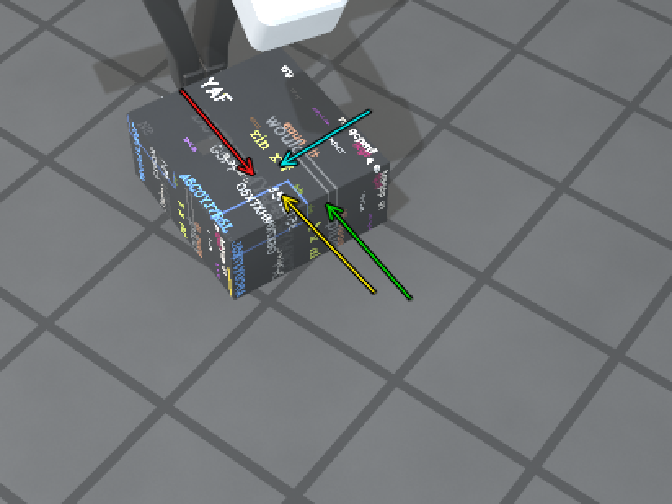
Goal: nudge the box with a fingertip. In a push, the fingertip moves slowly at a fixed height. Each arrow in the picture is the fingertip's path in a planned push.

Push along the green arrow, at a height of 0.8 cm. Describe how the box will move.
It slides, and turns counterclockwise by about 10° (seen from above).
